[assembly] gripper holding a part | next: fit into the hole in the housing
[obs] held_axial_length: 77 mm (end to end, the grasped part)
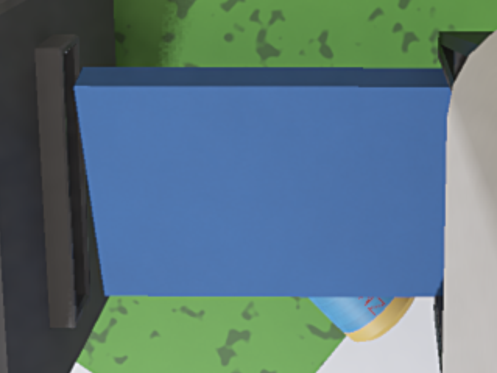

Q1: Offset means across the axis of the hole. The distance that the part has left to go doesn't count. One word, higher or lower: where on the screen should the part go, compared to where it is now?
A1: higher

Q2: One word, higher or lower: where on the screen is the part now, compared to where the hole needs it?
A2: lower

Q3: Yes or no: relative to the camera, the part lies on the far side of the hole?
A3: No

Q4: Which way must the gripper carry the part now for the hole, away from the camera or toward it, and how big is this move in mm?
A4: Away from the camera, 3.2 mm.

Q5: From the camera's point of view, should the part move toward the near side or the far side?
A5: Toward the far side.
